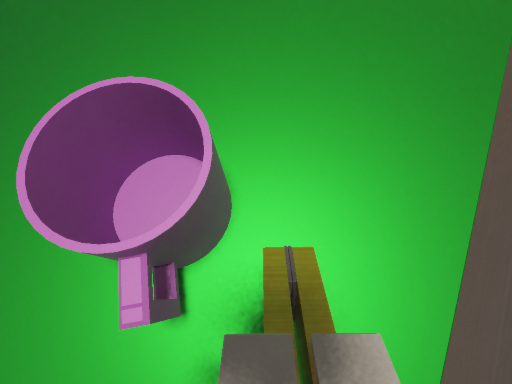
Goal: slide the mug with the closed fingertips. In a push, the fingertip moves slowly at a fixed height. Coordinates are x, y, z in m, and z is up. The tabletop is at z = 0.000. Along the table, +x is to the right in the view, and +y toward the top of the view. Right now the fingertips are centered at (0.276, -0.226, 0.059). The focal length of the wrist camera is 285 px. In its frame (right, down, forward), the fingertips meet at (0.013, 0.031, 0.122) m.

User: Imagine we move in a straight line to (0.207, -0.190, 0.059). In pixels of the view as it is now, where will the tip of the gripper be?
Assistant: (139, 188)

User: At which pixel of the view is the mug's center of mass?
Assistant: (154, 200)

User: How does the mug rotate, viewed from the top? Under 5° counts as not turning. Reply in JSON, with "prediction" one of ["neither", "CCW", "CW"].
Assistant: {"prediction": "neither"}

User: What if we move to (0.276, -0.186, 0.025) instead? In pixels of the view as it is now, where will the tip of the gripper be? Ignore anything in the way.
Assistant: (280, 200)

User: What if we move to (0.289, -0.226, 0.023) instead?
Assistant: (305, 270)
